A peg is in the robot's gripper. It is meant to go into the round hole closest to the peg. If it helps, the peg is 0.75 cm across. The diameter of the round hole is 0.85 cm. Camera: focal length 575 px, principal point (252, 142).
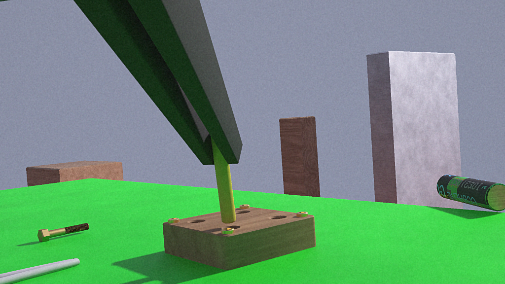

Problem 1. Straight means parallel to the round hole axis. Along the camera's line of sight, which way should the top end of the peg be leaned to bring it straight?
Away from the camera
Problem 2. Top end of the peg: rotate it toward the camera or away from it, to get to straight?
Away
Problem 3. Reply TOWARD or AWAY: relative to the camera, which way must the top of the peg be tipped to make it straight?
AWAY
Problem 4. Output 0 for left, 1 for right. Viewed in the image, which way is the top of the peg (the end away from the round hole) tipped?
0
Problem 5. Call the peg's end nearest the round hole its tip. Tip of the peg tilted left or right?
Right
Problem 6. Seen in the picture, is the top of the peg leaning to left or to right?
left
